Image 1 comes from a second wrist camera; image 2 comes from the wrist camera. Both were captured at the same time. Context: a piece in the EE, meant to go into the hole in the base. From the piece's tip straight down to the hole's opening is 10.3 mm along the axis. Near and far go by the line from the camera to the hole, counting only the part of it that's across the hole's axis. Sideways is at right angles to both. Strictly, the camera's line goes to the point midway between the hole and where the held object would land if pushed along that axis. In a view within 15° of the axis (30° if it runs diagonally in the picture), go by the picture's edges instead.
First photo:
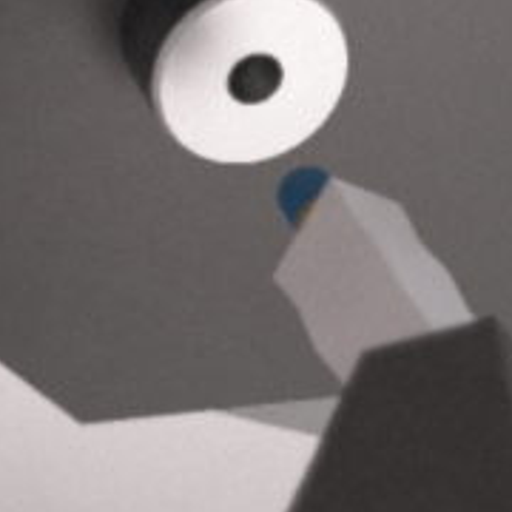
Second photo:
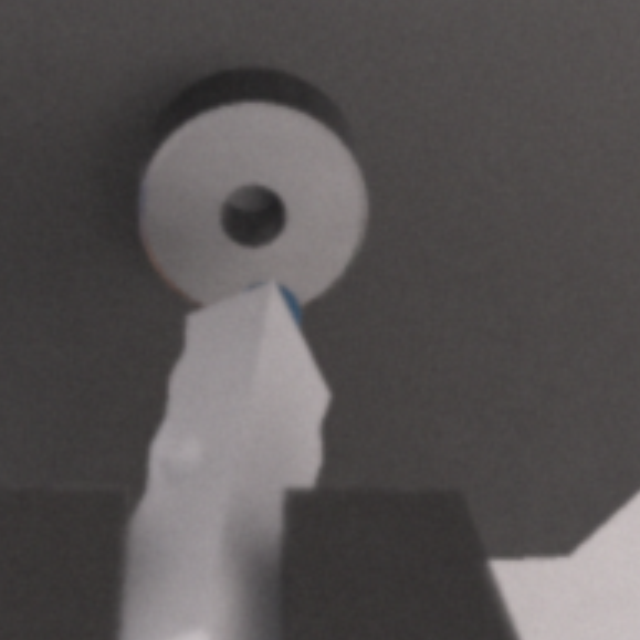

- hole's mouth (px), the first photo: (255, 79)
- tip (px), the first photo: (304, 191)
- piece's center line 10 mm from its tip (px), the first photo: (361, 279)
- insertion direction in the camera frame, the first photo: [-0.44, -0.65, 0.62]
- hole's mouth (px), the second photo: (253, 216)
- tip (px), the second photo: (268, 311)
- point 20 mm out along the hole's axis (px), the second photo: (259, 365)
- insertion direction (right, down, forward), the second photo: [-0.02, -0.50, 0.86]
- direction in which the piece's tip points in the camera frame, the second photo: [0.08, -0.49, 0.87]
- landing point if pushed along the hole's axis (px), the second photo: (264, 238)
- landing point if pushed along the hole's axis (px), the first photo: (243, 98)
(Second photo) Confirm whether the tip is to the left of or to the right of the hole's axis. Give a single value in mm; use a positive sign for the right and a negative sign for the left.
+1
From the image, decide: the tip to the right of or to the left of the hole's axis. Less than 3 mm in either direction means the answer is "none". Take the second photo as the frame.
none
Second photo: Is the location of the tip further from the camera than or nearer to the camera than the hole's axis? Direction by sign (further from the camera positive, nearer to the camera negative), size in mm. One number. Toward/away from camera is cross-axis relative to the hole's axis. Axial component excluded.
+1
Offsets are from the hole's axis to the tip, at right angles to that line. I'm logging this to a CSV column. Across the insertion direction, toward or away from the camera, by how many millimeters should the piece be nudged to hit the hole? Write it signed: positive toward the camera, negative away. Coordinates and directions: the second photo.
1
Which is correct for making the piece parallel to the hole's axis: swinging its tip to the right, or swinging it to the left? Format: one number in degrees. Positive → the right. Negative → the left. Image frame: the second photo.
-5.7
